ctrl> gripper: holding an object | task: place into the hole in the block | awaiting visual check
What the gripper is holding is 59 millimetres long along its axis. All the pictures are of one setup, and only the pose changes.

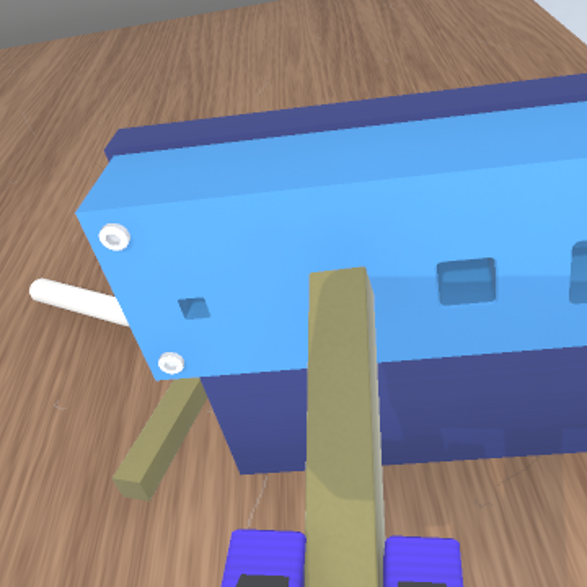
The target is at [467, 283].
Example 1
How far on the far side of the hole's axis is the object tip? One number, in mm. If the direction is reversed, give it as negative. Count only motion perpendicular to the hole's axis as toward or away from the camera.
-9.7
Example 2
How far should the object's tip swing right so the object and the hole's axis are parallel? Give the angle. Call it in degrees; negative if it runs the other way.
2

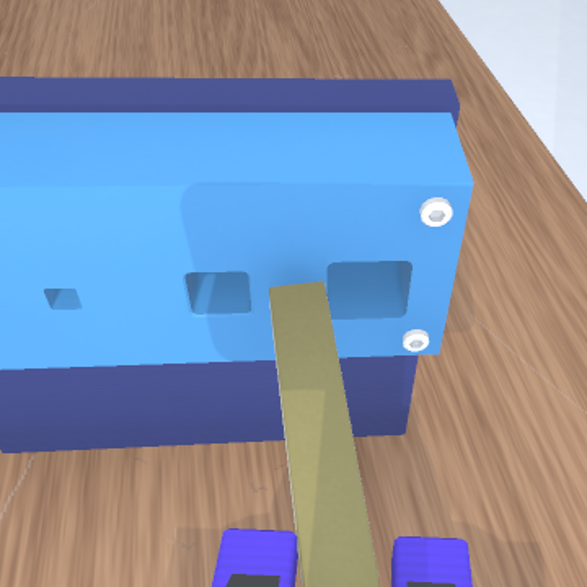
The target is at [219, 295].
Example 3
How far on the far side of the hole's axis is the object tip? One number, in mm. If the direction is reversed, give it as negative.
-3.5
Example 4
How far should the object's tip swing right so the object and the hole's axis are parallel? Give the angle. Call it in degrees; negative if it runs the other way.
7

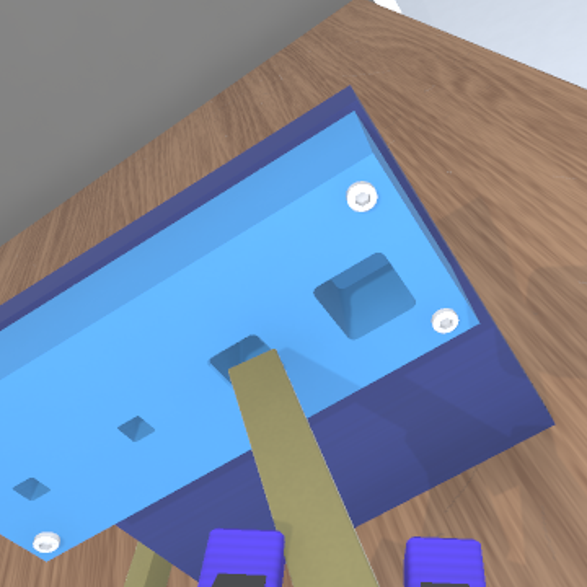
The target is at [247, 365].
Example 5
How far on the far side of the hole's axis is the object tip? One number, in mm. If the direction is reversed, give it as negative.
-1.2
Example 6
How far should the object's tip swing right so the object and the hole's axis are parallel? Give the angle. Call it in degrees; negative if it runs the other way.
11

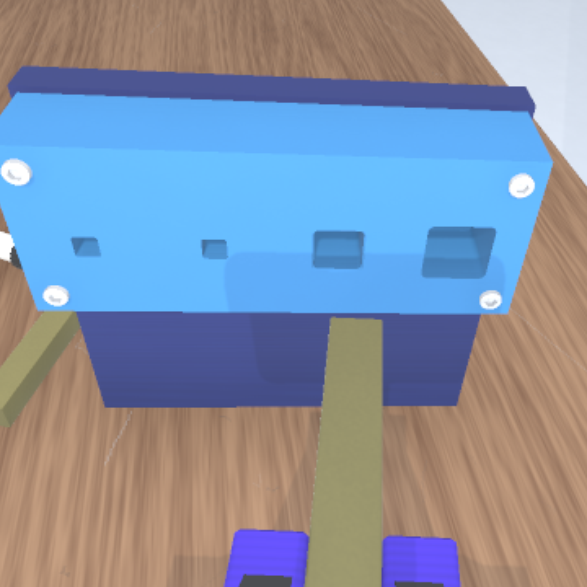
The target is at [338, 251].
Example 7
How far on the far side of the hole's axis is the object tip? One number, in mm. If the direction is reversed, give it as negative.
-2.8
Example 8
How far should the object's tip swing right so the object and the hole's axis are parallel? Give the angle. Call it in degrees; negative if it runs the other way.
-5

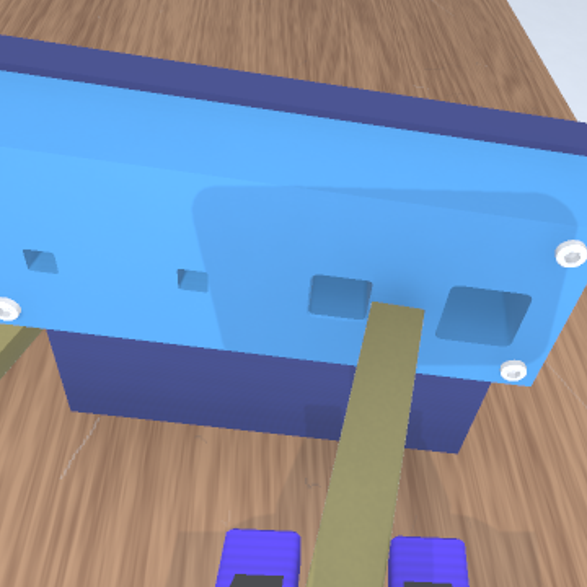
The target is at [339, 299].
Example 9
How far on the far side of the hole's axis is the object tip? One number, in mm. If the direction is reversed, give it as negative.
1.3
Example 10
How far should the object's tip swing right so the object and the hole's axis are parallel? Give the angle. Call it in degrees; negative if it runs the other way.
-8

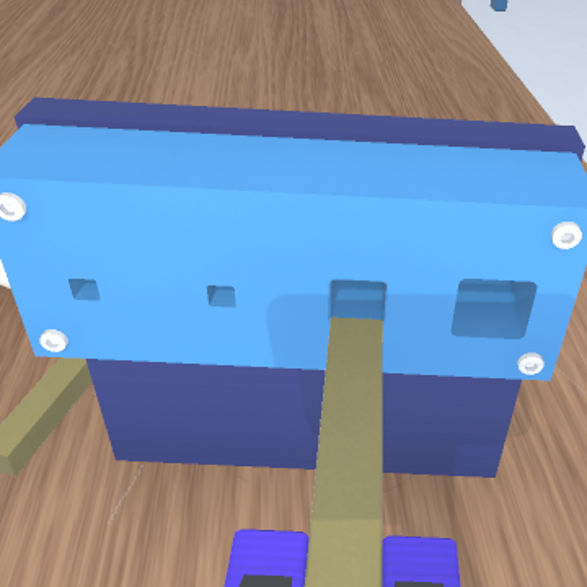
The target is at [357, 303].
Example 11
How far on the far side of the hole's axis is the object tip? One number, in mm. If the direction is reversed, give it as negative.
0.0
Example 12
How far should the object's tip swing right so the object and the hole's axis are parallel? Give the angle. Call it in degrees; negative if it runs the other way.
0
